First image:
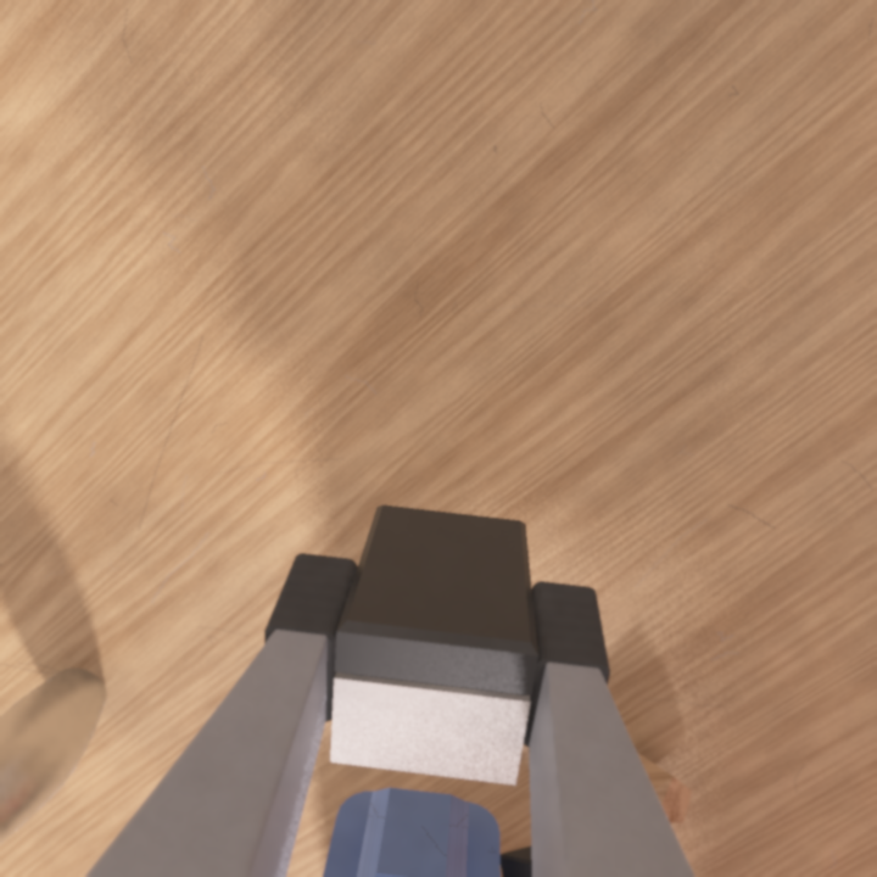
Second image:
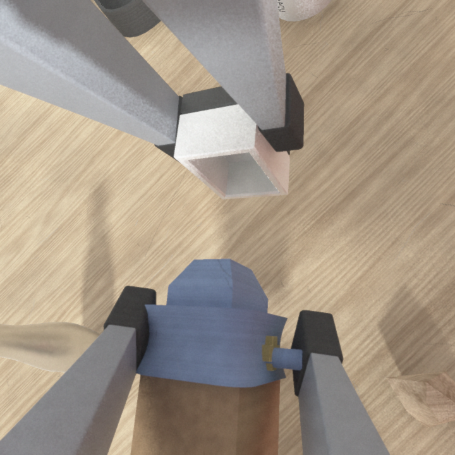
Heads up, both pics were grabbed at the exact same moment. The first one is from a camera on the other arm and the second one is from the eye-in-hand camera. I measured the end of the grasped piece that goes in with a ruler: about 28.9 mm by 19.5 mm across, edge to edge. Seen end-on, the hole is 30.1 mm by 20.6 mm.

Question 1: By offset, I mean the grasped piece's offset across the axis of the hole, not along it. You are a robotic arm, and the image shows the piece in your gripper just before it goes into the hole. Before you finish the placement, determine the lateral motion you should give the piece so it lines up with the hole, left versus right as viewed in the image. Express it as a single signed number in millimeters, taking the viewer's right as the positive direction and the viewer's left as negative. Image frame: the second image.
+1 mm
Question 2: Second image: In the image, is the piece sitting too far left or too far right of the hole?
Left
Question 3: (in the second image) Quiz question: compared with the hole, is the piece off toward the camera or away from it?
Toward it
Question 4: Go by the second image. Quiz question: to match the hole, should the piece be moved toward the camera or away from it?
Away from it
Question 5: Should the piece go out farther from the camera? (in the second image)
Yes
